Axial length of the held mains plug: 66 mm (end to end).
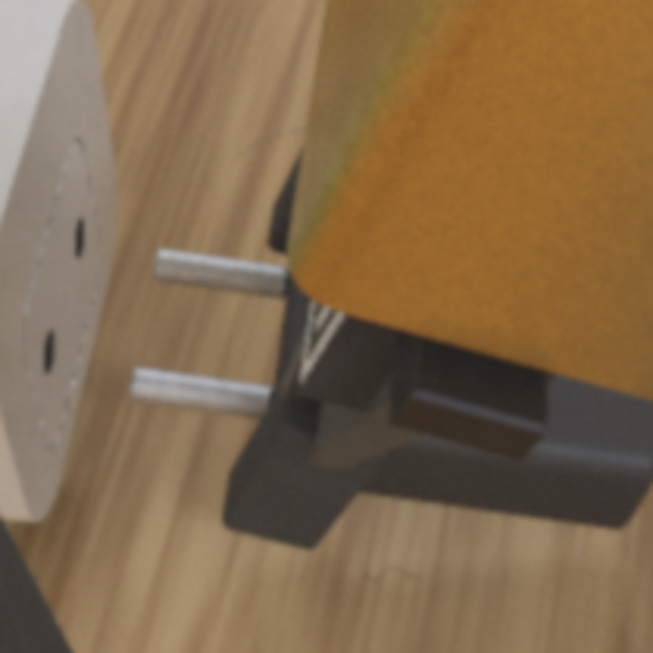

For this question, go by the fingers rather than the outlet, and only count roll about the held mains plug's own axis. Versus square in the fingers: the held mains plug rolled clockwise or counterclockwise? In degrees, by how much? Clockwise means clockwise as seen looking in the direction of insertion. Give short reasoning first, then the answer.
Across its tip, its midline runs from x=128, y=397 to x=157, y=252
Square in the fingers, that would run from x=128, y=397 to x=157, y=252
So it's rolled about 0°
=> 0 degrees
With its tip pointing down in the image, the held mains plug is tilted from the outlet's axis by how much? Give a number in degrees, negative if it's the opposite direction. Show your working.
Tip at x=143, y=322
50 mm back along its center line: x=522, y=377
If it were straight, that would be at x=529, y=354
The difference has a component of 24.3 px down in the image
At about 7.76 px/mm, that's 24.3 / 7.76 = 3.1 mm
Its tail end leans asin(3.1 / 50) = 4° that way, so its tip points up in the image
=> -4
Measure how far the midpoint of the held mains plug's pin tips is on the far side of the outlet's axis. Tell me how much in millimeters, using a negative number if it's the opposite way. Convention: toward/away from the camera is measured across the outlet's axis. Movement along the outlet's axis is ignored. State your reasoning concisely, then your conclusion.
Tip at x=143, y=322, outlet at x=65, y=293
Gap along the axis ≈ 9.7 mm
Pushed straight in, it lands at x=70, y=317
Its miss has a component of 7.0 px farther from the camera
Scale that way ≈ 1.77 px/mm
Offset = 7.0 / 1.77 = 4.0 mm
=> 4.0
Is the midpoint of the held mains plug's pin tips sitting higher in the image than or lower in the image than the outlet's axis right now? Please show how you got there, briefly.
Tip at x=143, y=322, outlet at x=65, y=293
Gap along the axis ≈ 9.7 mm
Pushed straight in, it lands at x=70, y=317
Its miss has a component of 23.0 px down in the image
Scale that way ≈ 7.7 px/mm
Offset = 23.0 / 7.7 = 3.0 mm
=> Lower
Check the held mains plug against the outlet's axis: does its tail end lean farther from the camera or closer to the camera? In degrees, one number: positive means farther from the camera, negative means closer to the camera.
6
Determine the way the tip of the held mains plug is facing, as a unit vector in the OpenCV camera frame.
[-0.99, -0.14, 0.00]
